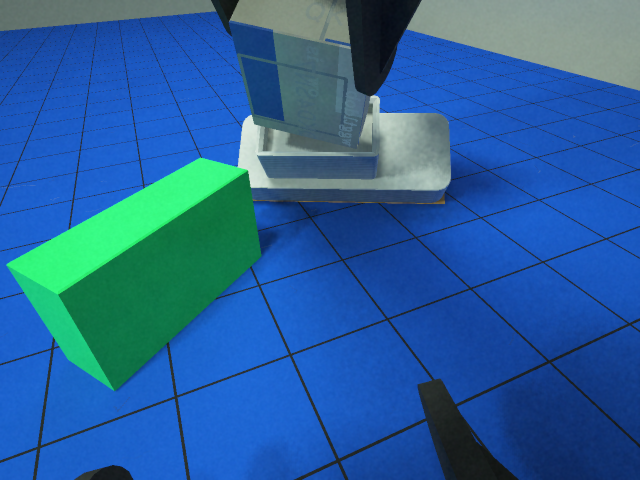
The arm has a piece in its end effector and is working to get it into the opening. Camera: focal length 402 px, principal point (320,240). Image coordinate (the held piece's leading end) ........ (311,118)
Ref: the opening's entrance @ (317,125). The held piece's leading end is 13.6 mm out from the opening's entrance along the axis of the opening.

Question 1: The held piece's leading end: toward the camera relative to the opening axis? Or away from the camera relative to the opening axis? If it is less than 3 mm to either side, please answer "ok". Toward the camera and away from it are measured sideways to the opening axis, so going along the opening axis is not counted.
toward
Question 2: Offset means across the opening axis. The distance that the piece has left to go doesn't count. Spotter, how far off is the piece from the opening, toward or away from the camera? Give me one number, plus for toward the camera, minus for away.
+4.0 mm
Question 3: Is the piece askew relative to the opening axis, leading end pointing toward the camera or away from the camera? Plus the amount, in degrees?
toward, 3.1°
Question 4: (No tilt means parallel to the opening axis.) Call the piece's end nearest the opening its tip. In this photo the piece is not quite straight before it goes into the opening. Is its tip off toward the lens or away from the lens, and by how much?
Toward the lens, 3.1°
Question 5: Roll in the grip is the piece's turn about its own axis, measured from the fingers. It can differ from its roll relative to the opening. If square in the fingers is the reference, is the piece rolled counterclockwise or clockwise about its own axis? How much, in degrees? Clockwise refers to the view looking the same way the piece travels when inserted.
counterclockwise, 17.6°
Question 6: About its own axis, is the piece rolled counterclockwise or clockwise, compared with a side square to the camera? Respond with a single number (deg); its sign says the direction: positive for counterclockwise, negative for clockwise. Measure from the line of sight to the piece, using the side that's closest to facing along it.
-17.3
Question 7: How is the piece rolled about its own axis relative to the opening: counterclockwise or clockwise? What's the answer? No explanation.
clockwise
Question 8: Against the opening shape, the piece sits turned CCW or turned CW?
CW
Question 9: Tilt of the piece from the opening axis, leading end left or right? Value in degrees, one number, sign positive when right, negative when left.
-5.4
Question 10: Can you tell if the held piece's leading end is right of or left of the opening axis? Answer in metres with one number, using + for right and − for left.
-0.0025
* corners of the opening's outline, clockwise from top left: (266,101), (373,101), (372,150), (261,149)
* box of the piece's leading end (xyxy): [255, 89, 366, 148]
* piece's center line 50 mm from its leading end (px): (309,34)
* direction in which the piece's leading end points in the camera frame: [0.00, 0.34, 0.94]
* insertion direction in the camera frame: [0.08, 0.27, 0.96]
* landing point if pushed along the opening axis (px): (314,132)
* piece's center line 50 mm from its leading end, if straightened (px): (297,42)
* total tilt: 6.2°
